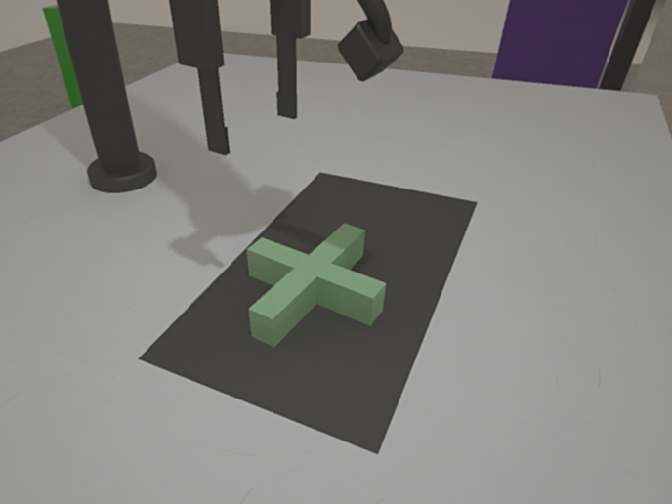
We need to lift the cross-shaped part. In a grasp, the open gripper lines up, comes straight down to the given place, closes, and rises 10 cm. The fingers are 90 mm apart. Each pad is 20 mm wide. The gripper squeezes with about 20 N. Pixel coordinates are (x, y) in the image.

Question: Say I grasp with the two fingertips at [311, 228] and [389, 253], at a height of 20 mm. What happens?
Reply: It's held firmly, and lifts cleanly.
